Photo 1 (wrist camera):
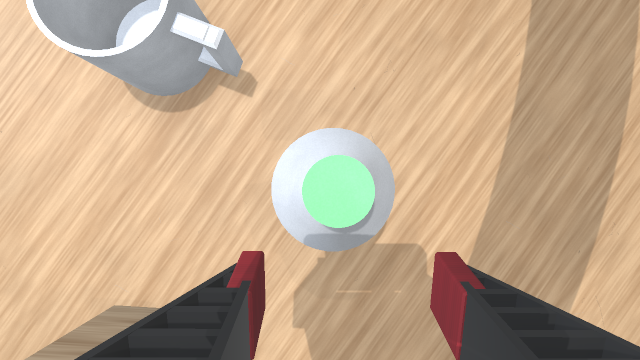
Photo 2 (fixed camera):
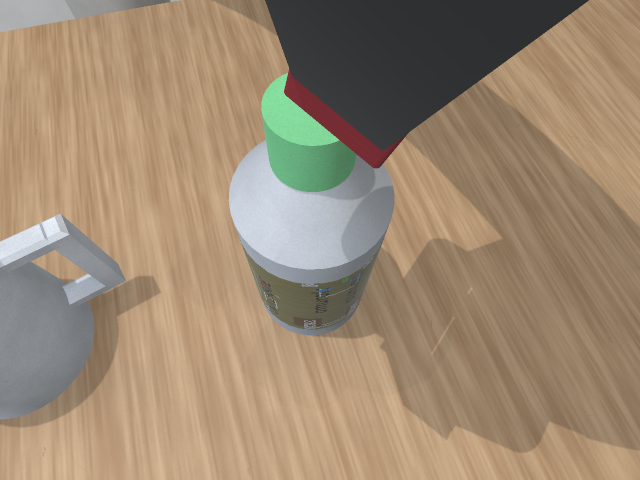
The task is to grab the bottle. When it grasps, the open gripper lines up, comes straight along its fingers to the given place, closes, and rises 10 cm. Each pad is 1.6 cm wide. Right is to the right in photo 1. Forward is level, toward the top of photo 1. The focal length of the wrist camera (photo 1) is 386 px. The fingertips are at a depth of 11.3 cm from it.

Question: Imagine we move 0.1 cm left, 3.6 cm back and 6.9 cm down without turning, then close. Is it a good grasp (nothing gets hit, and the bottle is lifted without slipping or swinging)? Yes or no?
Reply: No

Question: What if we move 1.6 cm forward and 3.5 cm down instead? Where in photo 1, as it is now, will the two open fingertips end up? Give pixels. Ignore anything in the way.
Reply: (277, 214) and (404, 215)

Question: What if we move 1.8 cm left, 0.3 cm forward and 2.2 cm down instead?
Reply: (222, 255) and (362, 256)
